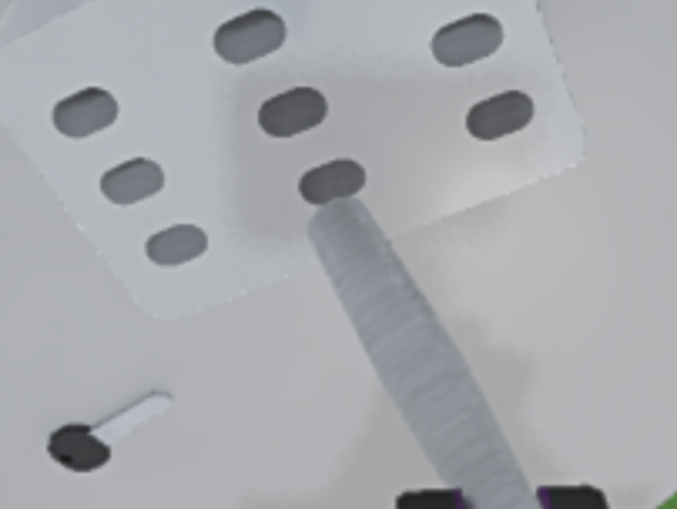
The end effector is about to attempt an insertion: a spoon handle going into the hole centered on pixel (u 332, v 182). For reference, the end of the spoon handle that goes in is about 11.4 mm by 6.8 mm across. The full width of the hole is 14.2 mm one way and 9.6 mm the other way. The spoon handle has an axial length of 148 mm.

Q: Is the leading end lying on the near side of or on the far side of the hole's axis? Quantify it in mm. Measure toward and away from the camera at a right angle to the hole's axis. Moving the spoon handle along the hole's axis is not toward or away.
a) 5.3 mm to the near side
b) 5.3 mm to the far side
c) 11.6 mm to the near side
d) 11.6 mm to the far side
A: c

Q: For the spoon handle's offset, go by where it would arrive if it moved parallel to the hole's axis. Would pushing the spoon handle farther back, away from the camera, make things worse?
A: No

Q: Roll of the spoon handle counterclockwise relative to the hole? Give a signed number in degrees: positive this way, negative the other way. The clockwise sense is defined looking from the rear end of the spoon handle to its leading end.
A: 3

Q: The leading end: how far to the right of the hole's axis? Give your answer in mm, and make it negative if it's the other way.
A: -0.5

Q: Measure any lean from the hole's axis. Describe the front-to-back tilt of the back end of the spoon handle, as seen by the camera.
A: Leaning toward the camera

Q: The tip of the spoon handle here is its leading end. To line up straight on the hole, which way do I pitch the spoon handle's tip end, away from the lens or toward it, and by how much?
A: Toward the lens, 11°

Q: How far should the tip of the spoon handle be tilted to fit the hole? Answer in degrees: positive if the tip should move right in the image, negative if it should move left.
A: +12°

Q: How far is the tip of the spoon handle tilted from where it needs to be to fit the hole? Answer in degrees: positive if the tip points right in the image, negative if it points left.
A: -12°
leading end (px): x=331, y=212
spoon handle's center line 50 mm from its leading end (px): x=416, y=360
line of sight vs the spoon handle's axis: 27°
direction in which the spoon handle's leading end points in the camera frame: [-0.22, -0.44, 0.87]
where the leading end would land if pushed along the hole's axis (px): x=327, y=133
